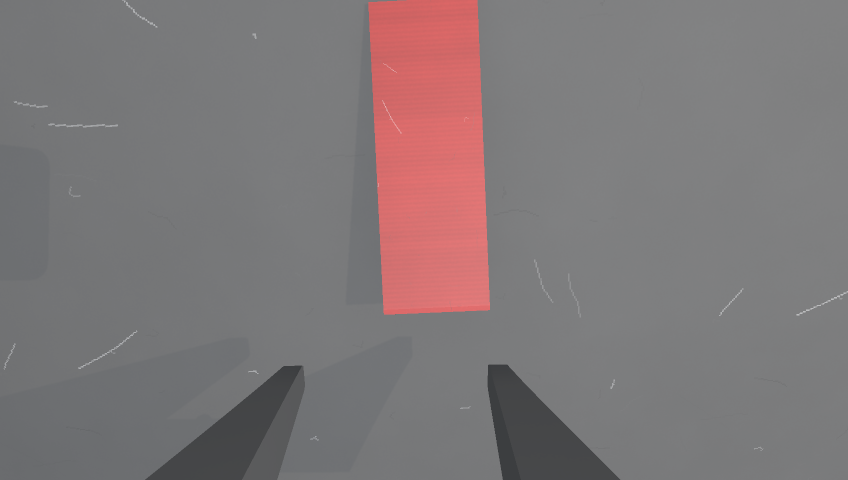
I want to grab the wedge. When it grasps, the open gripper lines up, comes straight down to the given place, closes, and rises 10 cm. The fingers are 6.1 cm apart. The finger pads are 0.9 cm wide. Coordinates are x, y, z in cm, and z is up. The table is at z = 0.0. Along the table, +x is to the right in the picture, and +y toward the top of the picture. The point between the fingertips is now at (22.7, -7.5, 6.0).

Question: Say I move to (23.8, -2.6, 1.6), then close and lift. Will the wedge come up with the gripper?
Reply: Yes.
